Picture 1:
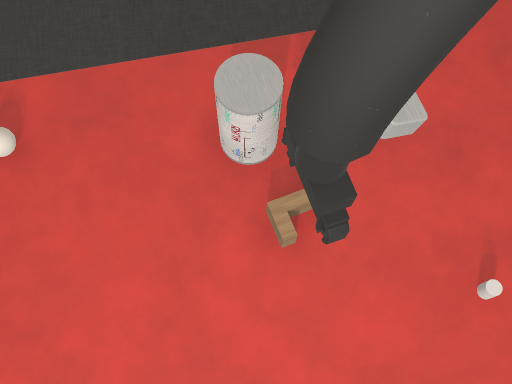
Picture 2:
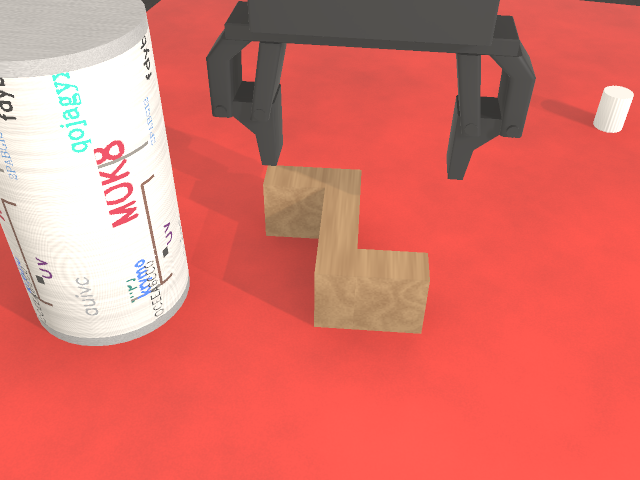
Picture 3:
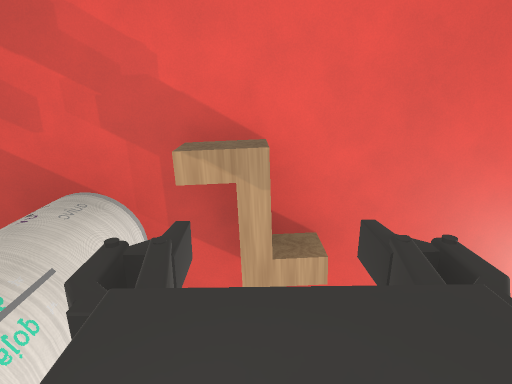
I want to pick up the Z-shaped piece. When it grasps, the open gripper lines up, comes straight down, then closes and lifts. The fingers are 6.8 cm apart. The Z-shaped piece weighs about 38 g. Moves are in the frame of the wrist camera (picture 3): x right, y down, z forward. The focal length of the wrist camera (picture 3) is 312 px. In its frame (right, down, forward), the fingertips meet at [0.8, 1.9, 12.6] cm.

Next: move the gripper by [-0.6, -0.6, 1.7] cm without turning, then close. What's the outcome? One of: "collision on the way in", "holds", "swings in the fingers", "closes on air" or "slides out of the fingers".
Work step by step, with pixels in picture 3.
Open fingertips: [185, 220] and [333, 219]
Their height above the table: 3.9 cm
Way in: clear.
Between the pads: nothing. They close 0.8 cm short of it.
Answer: closes on air
